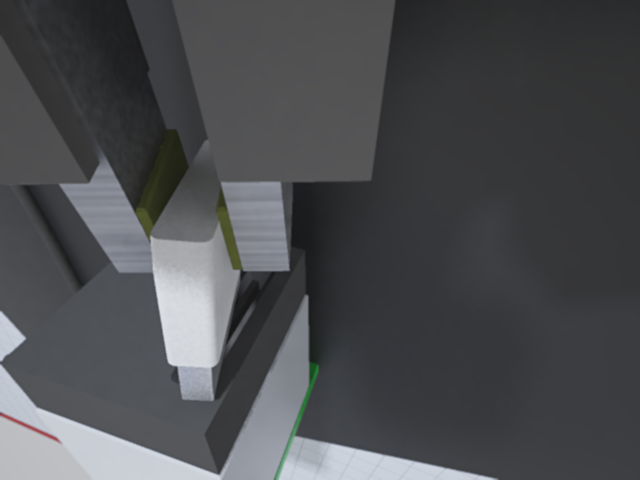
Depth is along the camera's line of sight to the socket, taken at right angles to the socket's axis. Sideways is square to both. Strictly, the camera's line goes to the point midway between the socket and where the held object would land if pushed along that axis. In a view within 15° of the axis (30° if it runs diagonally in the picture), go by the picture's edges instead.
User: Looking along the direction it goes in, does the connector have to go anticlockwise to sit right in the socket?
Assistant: No
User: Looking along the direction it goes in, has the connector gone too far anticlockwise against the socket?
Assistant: Yes
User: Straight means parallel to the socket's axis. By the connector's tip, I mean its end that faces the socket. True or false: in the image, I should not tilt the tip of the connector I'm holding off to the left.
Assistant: True
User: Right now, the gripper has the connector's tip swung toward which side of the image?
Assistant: Left
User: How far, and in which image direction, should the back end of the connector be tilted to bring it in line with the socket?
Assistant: 6.8° to the left
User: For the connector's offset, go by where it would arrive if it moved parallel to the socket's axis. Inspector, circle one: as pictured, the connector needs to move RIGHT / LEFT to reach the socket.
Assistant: Right
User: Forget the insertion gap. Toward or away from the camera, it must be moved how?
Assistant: Away from the camera
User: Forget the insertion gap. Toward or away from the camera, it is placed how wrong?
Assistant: Too much toward the camera
